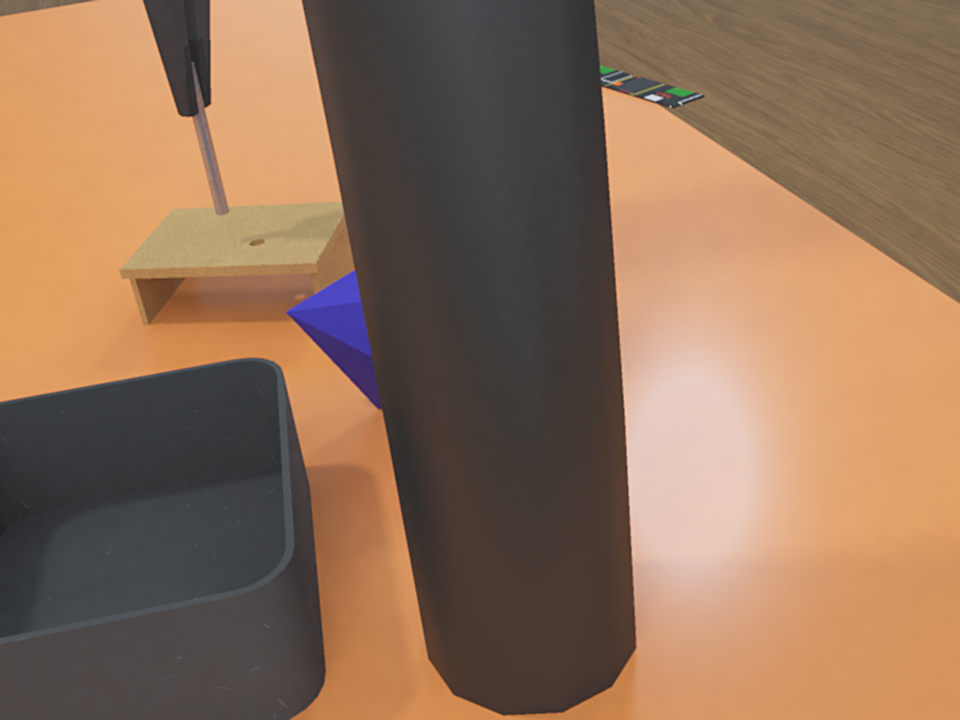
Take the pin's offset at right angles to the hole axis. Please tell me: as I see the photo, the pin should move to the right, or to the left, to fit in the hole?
To the right

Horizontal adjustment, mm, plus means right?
13.1 mm

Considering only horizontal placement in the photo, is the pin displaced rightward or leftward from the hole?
It's displaced leftward.

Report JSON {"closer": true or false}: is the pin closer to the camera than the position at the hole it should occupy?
{"closer": false}

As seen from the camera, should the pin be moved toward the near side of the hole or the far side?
near
